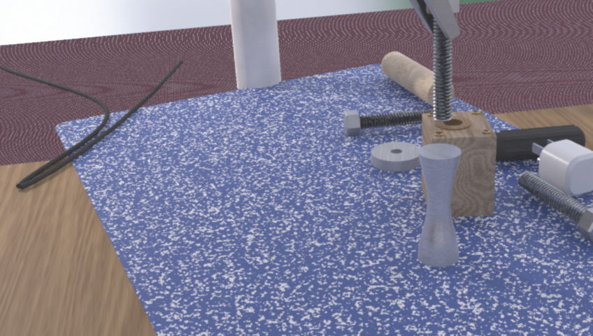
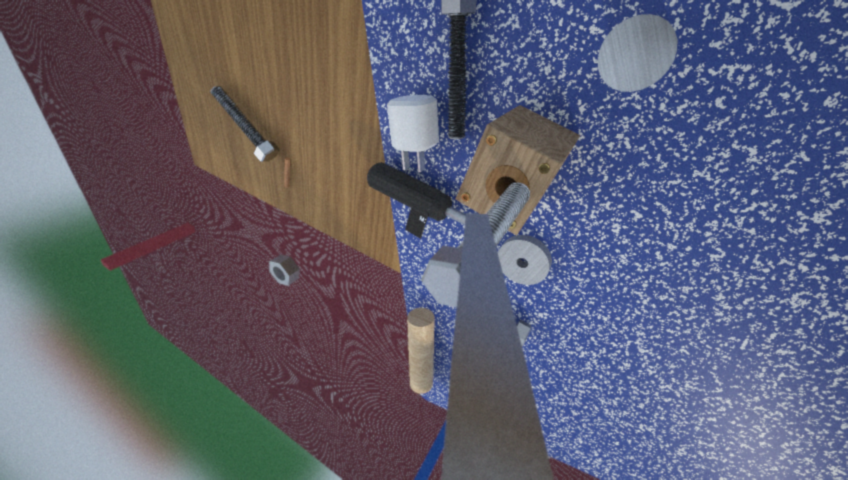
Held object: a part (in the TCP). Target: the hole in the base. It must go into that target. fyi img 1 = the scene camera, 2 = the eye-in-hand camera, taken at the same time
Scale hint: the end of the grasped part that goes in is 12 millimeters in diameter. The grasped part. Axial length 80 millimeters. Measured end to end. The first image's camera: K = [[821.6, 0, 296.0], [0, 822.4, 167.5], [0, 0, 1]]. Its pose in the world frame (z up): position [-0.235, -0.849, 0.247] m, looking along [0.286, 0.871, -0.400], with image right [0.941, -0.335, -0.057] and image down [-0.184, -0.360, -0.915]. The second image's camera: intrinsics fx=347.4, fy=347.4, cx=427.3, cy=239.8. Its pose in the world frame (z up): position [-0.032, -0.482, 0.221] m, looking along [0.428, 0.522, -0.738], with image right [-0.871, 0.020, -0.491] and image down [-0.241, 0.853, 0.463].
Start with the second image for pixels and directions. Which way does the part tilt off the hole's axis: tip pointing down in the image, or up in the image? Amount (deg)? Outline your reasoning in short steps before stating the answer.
Tip at (518, 192)
50 mm back along its center line: (480, 243)
If it were straight, that would be at (481, 239)
The difference has a component of 4.2 px down in the image
At about 2.16 px/mm, that's 4.2 / 2.16 = 1.9 mm
Its back end leans asin(1.9 / 50) = 2° that way, so its tip points up in the image
Answer: Up, 2°
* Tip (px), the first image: (442, 118)
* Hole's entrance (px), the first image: (452, 122)
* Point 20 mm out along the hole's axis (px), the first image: (453, 92)
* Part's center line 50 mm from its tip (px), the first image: (442, 41)
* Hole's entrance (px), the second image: (506, 187)
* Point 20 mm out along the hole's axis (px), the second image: (492, 202)
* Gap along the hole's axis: 3.7 mm
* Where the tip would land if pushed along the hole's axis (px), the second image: (521, 190)
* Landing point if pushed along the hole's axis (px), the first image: (442, 124)
